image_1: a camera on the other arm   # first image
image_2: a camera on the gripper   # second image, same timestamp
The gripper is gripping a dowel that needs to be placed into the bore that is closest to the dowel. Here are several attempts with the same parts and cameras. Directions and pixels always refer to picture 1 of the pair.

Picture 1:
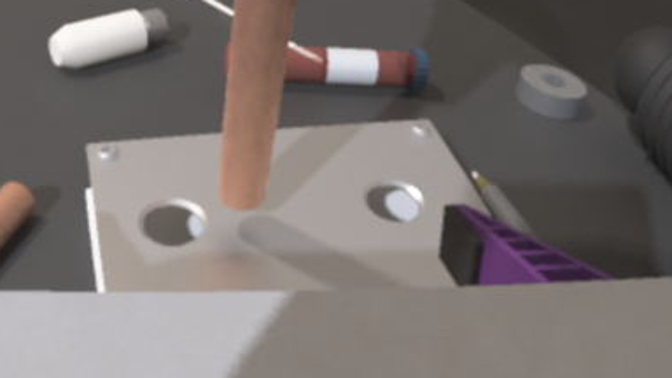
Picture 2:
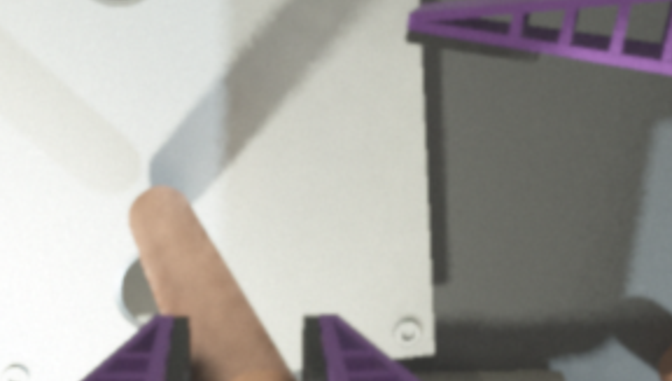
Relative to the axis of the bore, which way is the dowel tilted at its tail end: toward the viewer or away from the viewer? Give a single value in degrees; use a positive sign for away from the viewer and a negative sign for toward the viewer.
-6.9
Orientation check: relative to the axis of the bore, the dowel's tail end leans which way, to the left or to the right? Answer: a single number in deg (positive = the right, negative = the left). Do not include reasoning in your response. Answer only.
0.0
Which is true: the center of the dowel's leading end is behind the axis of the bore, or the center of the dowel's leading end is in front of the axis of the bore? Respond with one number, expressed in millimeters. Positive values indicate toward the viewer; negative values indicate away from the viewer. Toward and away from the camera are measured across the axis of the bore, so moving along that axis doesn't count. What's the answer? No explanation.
-2
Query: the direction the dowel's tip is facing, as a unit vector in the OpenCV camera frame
[-0.06, 0.64, 0.76]

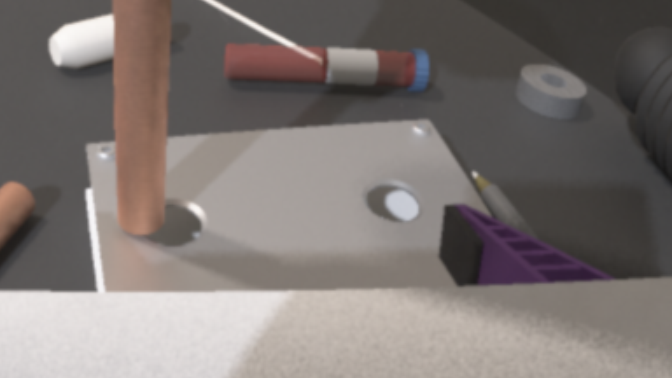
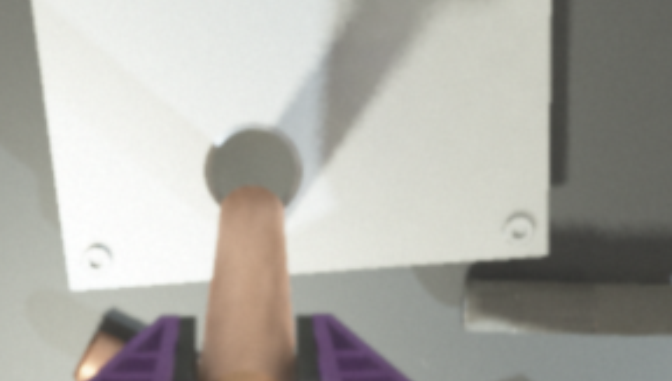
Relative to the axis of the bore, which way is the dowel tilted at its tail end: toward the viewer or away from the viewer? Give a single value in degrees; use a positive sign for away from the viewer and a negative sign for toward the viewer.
0.6
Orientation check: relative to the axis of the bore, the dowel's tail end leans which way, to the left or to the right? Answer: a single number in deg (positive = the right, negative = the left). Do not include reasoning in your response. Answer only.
0.2
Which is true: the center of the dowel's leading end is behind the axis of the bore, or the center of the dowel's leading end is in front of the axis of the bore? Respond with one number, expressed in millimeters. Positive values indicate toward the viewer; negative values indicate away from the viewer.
0
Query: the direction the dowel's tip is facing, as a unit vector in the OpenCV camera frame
[-0.06, 0.74, 0.67]
